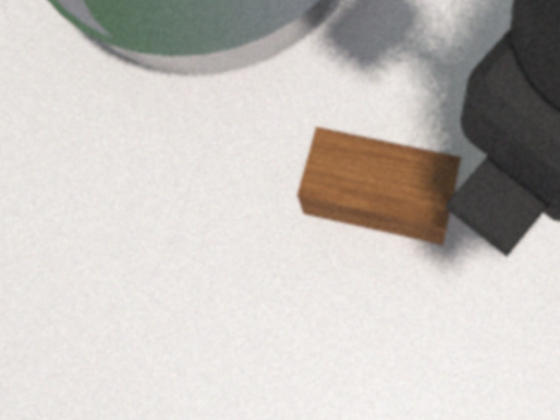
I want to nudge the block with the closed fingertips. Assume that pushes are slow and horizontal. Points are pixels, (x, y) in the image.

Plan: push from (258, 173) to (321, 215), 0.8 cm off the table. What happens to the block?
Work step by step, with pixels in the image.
In the image, it goes mostly right.
The center of mass is at (380, 186). Projected to the push's height, it's at (380, 191).
The push's line passes below the center of mass.
Pushing right, below the center of mass, turns it counterclockwise.
Answer: It slides, and turns counterclockwise by about 20° (seen from above).
